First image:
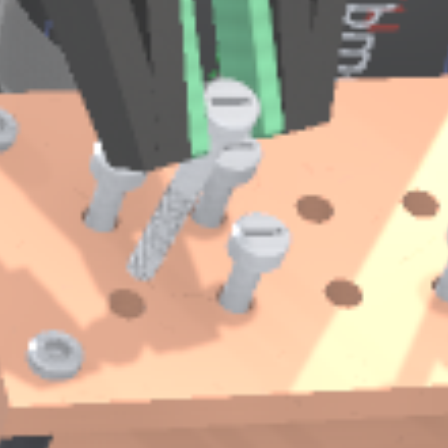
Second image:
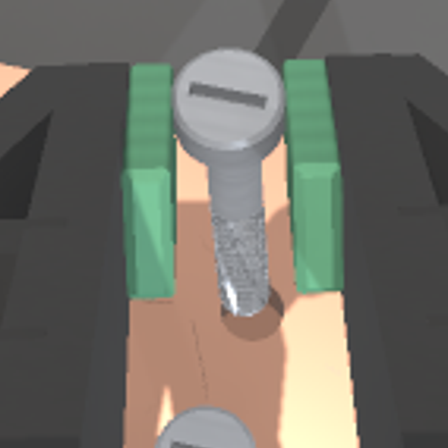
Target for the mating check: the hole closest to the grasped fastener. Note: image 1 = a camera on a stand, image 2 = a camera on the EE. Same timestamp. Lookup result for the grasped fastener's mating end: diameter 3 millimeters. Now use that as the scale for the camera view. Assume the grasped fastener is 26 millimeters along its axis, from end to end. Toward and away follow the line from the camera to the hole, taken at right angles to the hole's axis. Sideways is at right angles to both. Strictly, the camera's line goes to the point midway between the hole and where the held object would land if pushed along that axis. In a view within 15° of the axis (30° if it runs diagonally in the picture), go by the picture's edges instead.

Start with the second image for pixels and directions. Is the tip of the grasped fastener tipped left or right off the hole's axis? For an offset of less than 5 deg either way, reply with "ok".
ok
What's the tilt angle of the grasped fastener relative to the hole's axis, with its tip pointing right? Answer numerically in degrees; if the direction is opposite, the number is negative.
1
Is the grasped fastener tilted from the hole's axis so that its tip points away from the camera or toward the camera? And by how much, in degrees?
Toward, 6 deg
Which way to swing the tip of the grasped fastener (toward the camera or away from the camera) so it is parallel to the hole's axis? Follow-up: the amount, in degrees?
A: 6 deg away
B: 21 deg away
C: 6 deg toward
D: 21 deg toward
A
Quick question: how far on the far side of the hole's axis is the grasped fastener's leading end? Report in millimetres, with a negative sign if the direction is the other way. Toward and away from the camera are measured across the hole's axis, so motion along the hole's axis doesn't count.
-0.3
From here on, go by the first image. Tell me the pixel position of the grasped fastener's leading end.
(141, 268)
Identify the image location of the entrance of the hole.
(126, 303)
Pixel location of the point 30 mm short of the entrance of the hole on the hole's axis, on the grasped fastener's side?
(208, 86)
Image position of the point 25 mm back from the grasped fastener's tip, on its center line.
(228, 107)
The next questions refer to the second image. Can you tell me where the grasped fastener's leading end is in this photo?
(244, 293)
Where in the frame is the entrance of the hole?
(252, 310)
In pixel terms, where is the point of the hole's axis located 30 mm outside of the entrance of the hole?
(247, 145)
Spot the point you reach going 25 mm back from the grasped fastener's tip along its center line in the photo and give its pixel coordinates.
(228, 102)
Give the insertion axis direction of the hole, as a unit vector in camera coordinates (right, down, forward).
[0.03, 0.41, 0.91]
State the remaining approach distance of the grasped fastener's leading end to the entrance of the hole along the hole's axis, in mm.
4.7 mm
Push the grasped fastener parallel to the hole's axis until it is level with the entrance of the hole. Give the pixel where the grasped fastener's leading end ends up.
(245, 315)
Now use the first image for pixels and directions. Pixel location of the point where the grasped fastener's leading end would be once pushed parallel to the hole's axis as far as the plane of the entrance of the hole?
(129, 300)
